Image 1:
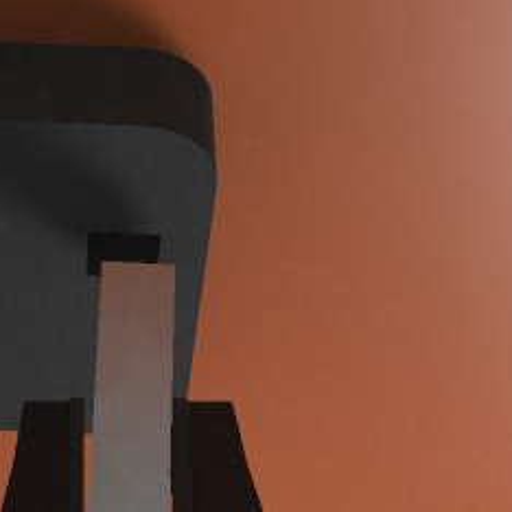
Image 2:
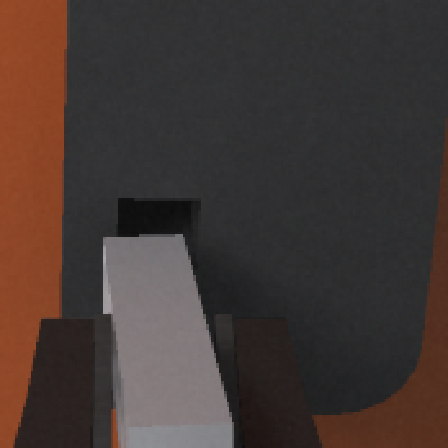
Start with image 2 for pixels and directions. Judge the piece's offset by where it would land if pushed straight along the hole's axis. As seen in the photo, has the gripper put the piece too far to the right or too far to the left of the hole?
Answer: It has put it too far to the left.

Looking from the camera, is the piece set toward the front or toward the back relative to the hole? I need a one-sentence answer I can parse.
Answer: It is set toward the back.

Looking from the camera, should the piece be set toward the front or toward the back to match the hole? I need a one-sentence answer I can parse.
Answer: It should be set toward the front.

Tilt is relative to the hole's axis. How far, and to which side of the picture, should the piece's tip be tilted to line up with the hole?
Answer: 3° to the right

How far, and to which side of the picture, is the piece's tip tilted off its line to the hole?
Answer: 3° to the left

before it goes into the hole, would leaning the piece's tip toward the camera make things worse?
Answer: no
